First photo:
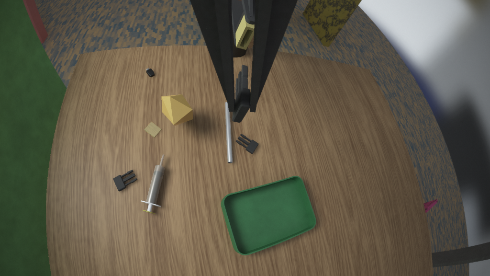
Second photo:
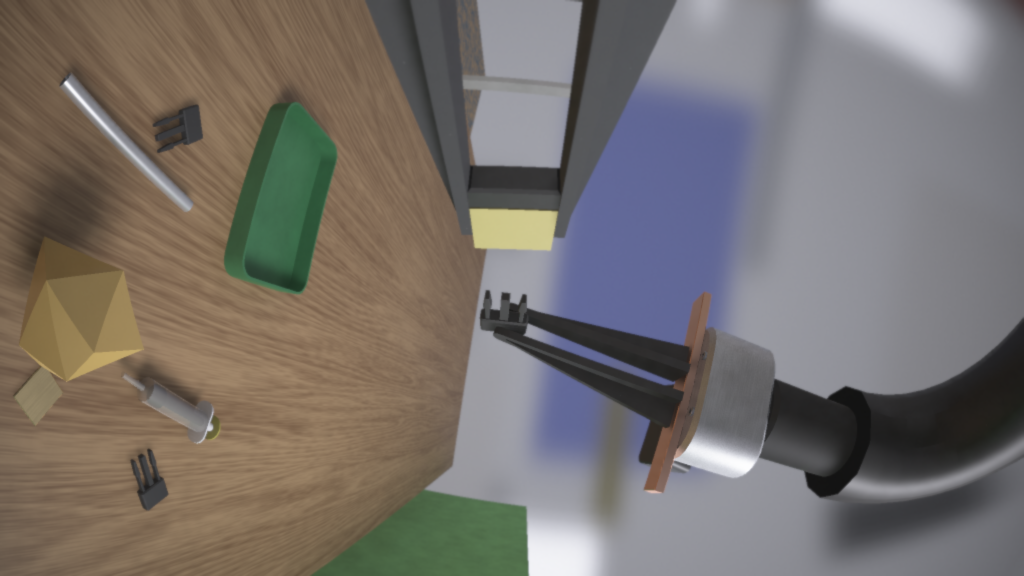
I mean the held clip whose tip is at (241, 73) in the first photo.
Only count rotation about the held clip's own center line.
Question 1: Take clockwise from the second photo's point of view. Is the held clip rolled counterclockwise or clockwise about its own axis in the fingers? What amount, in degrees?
Counterclockwise, 16.0°

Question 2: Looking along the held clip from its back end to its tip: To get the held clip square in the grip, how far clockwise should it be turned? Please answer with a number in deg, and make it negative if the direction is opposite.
-16.0

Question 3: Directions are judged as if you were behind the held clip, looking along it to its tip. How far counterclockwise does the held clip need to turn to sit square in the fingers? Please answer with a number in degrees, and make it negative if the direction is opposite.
16.0

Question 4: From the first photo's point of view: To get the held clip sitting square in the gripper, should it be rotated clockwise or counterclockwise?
Counterclockwise
